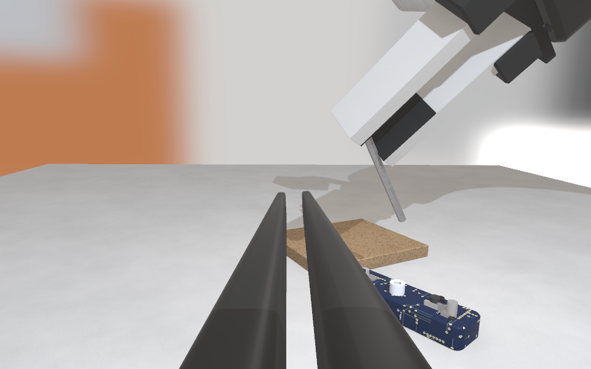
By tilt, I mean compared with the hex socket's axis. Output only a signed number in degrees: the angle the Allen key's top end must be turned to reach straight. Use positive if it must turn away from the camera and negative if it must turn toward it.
21

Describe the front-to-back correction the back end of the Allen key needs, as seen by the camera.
Leaning away from the camera

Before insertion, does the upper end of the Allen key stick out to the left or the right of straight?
left

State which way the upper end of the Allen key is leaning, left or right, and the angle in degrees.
Left, 22 degrees

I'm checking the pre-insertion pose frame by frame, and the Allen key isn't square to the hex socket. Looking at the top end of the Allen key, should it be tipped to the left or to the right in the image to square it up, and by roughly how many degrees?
To the right, about 22°

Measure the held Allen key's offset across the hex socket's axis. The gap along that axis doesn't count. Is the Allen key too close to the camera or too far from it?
Too close

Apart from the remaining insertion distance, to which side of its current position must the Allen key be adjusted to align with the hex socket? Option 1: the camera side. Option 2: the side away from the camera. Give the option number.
2

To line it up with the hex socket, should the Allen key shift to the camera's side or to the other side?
the other side
